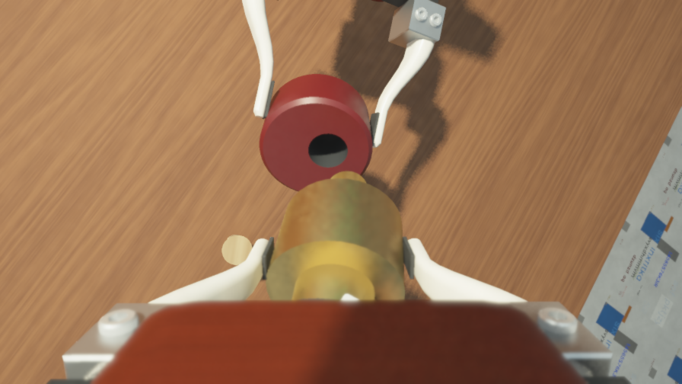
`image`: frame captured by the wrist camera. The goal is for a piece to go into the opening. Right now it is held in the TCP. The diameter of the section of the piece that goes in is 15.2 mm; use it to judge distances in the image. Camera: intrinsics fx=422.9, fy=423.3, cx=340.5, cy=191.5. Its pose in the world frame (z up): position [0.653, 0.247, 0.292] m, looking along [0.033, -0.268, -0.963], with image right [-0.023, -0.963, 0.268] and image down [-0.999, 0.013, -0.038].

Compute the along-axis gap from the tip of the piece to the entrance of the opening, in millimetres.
25.2 mm
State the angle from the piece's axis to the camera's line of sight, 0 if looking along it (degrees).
36 deg
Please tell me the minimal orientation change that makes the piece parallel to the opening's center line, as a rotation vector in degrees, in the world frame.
[4, 0, 3]
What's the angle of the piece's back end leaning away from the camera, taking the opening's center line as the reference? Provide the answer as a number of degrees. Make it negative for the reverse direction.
0
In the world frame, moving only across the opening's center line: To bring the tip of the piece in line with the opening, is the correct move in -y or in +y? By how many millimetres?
+y, 8.0 mm
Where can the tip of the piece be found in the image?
(347, 186)
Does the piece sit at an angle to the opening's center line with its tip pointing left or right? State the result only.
Right
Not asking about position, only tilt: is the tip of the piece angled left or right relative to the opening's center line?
Right
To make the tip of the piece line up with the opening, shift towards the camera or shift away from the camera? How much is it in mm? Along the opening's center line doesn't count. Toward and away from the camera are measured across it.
Towards, 0.5 mm
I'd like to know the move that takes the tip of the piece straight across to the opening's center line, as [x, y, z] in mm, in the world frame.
[0.6, 8.0, -1.8]
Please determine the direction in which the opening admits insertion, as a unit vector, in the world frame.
[0.63, -0.21, -0.74]
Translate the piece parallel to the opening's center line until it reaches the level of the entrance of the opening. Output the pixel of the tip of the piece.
(346, 152)
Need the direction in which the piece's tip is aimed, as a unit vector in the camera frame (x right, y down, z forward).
[0.09, -0.60, 0.80]
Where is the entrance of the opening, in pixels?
(327, 150)
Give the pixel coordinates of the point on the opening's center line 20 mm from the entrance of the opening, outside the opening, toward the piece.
(327, 177)
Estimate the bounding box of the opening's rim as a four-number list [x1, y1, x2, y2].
[308, 133, 347, 167]
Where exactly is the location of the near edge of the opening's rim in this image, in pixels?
(327, 133)
